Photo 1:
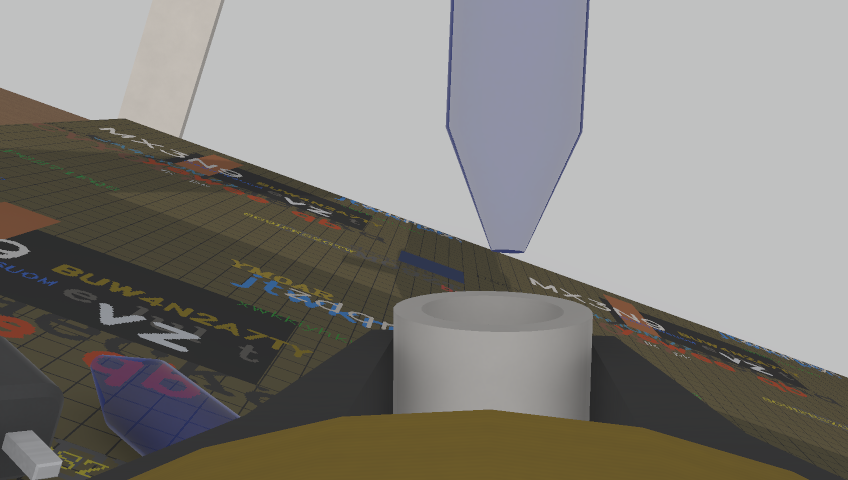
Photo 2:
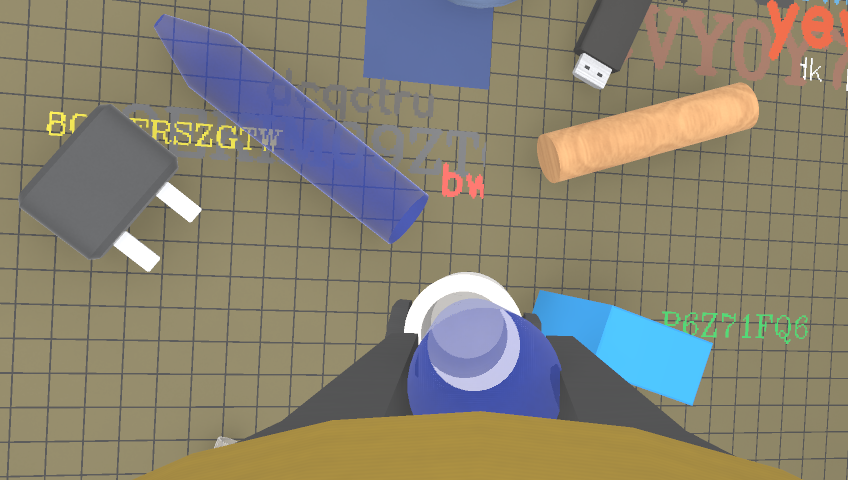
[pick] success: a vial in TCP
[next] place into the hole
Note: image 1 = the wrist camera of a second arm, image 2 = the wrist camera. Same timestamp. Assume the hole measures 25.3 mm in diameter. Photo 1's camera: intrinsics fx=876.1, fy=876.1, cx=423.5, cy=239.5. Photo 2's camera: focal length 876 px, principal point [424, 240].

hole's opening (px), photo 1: [492, 309]
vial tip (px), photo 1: [507, 251]
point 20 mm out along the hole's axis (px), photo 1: [494, 196]
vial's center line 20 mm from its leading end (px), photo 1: [513, 136]
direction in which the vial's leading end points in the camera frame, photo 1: [-0.04, 0.99, 0.10]
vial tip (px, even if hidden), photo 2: [472, 339]
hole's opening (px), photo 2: [464, 334]
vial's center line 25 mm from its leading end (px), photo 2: [473, 345]
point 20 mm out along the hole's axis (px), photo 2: [462, 341]
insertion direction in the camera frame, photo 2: [0.07, 0.02, 1.00]
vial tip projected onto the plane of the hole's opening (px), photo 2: [472, 336]
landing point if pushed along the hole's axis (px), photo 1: [506, 309]
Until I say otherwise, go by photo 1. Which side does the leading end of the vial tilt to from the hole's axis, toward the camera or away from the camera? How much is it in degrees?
2 deg toward
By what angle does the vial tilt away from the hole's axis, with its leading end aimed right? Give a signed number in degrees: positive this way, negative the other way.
-1
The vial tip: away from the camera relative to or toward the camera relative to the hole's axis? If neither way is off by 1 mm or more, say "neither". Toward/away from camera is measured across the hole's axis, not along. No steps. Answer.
neither
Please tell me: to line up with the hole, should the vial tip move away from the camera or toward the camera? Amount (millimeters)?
0.1 mm away
